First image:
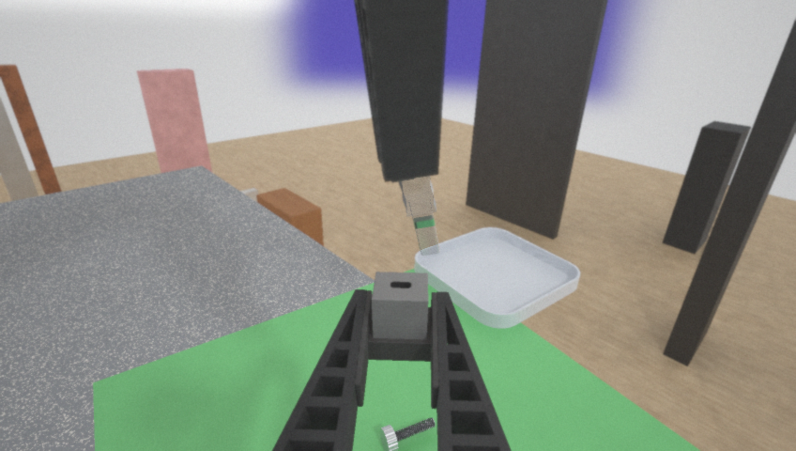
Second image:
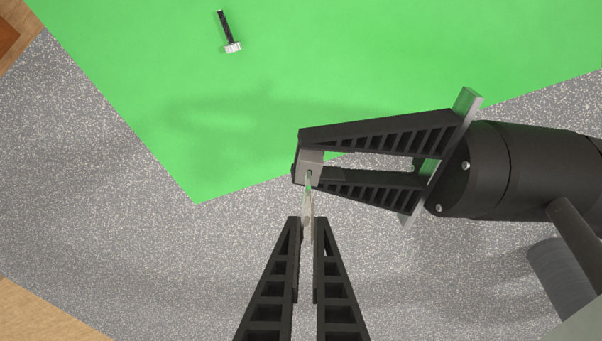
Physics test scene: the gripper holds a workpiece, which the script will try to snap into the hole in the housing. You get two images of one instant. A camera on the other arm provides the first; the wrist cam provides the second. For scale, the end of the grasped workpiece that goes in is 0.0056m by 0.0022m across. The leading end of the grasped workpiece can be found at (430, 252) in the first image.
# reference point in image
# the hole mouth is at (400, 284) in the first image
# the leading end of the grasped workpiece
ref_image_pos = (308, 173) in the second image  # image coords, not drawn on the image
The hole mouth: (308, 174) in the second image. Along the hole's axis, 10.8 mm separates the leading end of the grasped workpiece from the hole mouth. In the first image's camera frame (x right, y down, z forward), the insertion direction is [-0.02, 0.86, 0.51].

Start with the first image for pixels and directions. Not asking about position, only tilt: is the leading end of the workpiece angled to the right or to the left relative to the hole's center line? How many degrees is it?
Right, 11.9°
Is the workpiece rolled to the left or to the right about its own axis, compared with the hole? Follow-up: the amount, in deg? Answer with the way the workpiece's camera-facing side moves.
Right, 0.7°
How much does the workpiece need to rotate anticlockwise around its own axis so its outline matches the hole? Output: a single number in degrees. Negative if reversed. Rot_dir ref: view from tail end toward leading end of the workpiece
-0.7
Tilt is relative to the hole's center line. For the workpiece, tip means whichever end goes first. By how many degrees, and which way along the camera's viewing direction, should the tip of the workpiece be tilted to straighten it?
2.9° toward the camera
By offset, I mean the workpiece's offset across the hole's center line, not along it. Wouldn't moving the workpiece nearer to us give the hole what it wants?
Yes
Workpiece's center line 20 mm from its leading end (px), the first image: (417, 193)
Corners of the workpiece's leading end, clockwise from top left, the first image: (420, 251), (439, 248), (440, 253), (420, 256)
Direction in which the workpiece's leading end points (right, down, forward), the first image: [0.19, 0.82, 0.54]
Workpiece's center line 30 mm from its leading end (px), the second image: (307, 226)
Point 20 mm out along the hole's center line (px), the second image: (308, 199)
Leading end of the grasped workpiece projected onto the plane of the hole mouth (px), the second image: (308, 161)
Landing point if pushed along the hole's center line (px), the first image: (429, 281)
